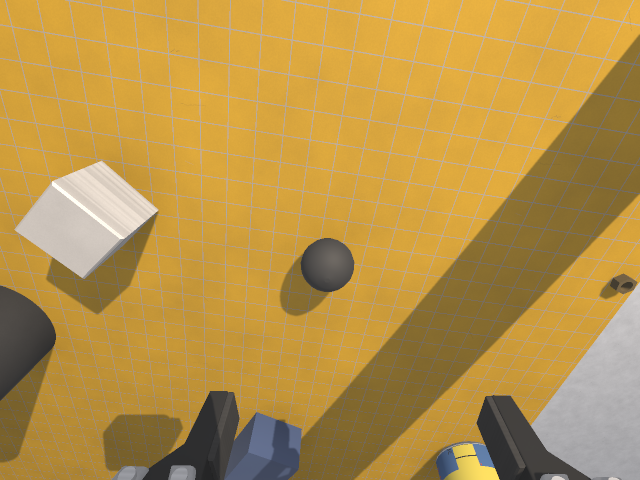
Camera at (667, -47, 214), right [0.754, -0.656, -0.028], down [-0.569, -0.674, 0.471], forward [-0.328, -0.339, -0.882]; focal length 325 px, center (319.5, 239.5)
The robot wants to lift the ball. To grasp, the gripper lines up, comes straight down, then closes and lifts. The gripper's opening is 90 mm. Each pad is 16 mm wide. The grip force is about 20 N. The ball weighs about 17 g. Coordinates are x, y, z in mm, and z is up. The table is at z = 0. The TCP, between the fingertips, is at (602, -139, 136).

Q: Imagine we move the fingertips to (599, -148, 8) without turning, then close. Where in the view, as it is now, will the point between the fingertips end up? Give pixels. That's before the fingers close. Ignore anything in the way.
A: (349, 253)

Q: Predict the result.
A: It's held firmly, and lifts cleanly.
